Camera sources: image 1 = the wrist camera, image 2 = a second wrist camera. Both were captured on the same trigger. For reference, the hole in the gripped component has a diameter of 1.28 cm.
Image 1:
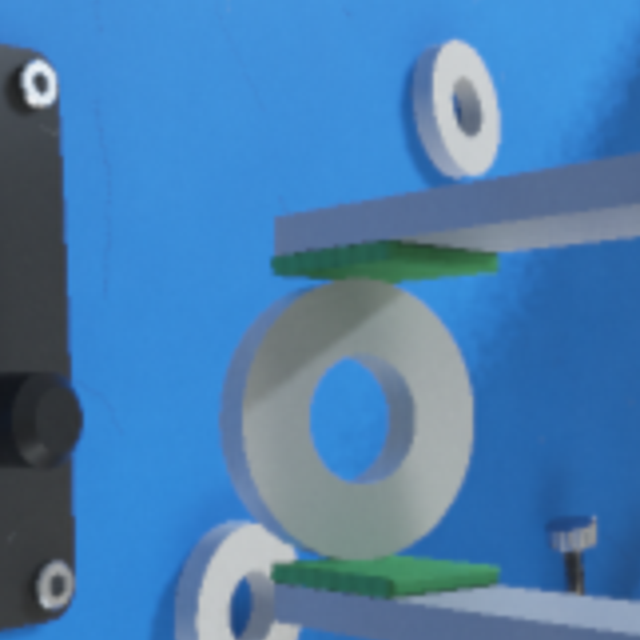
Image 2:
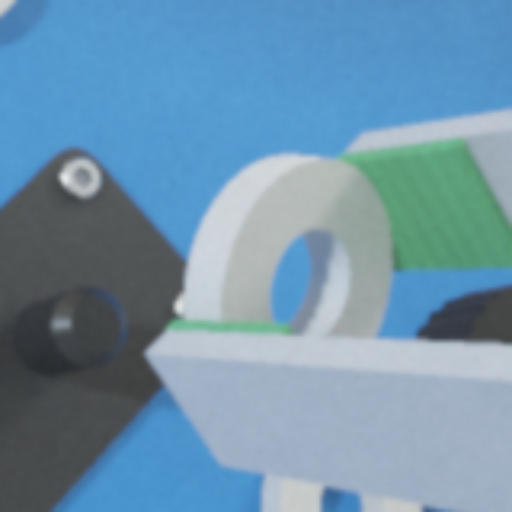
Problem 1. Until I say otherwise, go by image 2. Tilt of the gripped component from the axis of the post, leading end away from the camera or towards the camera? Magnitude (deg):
Towards, 11 degrees
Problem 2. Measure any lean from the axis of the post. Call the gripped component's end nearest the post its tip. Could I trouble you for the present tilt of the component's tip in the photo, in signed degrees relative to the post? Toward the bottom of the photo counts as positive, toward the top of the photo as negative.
-21°
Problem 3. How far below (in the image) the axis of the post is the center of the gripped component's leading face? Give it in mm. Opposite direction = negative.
0.0
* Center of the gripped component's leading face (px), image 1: (337,419)
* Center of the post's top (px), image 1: (59,420)
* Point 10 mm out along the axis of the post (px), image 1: (117,420)
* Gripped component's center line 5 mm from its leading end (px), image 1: (363,419)
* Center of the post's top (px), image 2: (96,325)
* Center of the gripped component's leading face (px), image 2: (271,279)
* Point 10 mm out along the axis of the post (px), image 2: (130,316)
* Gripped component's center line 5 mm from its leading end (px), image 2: (309,286)
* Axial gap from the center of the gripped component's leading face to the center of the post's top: 41.6 mm
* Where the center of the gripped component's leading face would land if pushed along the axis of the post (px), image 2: (95,325)
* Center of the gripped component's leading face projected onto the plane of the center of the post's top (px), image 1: (59,419)
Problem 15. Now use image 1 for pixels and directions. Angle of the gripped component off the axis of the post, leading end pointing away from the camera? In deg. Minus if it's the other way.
24
